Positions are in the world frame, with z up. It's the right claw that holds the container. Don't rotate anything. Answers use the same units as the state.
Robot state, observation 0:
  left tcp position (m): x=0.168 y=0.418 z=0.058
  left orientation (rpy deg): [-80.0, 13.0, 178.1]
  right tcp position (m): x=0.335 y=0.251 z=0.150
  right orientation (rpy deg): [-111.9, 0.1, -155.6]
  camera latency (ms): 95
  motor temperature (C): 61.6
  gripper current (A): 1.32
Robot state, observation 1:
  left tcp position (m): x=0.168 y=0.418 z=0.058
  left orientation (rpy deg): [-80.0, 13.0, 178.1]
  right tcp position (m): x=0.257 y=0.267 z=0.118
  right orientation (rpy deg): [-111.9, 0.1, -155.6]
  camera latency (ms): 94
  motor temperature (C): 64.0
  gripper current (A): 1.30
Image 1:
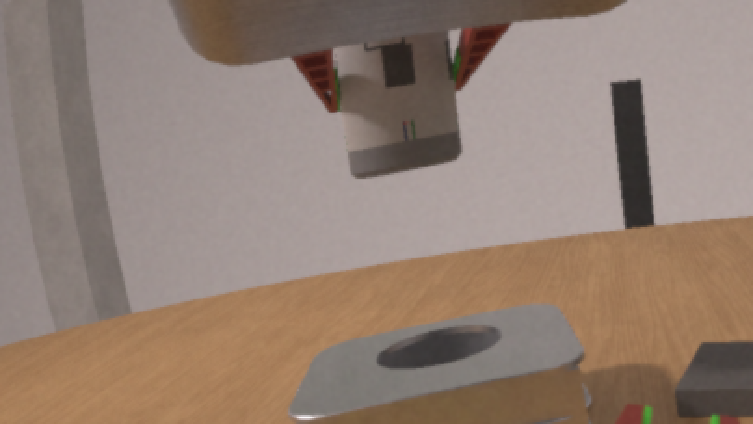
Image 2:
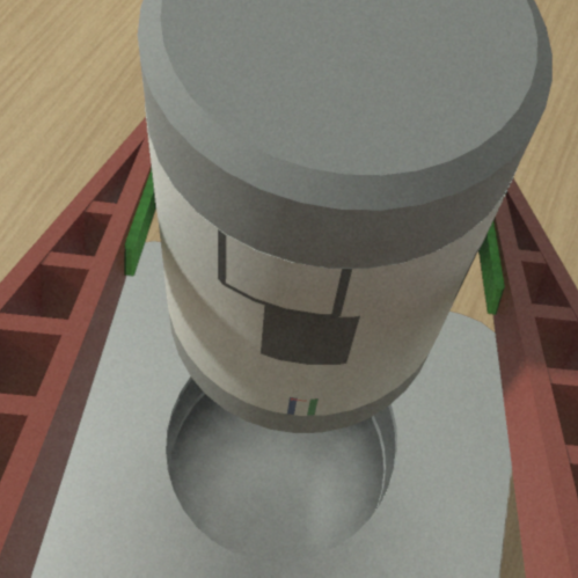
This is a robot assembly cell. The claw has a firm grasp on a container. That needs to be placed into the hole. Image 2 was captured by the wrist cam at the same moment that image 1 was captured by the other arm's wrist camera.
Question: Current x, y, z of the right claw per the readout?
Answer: x=0.257 y=0.267 z=0.118
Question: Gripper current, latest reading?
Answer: 1.30 A
